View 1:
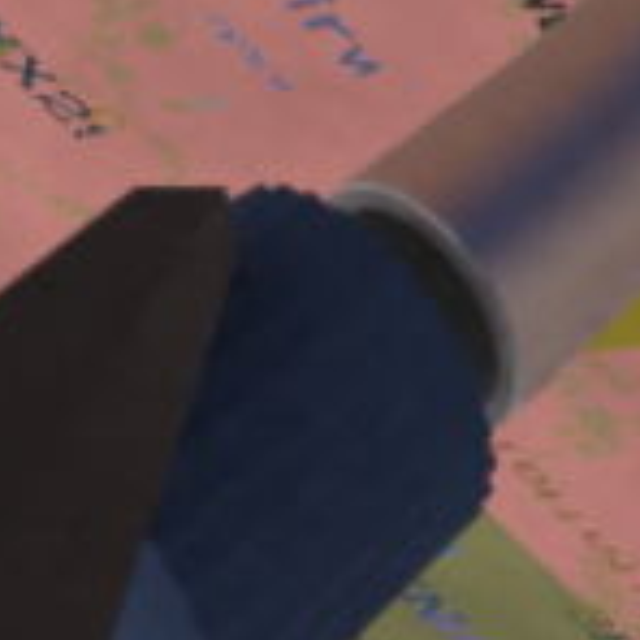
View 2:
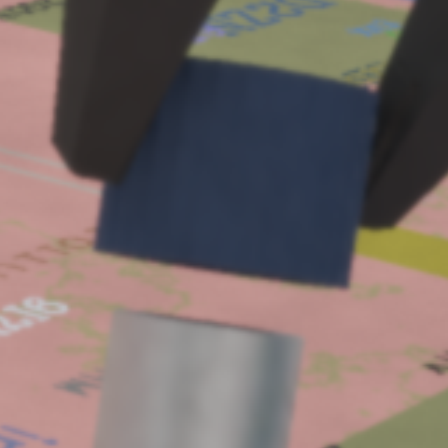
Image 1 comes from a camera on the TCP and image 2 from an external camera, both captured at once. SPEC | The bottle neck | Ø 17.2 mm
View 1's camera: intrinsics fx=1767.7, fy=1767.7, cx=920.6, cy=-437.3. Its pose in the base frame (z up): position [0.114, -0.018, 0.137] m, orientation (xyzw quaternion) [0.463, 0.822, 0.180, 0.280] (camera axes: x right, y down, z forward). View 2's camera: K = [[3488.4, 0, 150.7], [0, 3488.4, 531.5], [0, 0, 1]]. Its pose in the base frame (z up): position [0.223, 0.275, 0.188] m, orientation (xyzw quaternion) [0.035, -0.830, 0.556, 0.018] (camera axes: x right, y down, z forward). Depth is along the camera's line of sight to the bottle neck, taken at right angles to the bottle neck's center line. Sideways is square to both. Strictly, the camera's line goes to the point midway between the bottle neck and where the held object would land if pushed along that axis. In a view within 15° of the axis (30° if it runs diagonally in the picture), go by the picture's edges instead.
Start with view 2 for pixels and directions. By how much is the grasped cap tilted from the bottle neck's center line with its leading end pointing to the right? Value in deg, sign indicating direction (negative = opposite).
0.0
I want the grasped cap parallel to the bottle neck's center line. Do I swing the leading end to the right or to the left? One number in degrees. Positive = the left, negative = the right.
0.0
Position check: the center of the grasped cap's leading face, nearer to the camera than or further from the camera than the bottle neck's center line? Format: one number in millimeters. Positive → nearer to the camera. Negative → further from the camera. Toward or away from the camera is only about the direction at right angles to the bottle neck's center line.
0
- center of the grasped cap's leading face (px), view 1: (350, 358)
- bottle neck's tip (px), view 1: (413, 311)
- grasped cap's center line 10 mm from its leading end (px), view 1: (203, 482)
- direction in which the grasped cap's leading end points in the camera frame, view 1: [0.53, -0.31, 0.79]
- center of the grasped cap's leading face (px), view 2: (220, 270)
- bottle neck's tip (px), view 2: (209, 322)
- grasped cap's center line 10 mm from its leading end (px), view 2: (237, 157)
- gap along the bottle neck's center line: 5 mm
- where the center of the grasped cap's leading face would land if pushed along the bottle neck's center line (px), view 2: (212, 322)
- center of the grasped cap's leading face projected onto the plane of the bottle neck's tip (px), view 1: (412, 306)
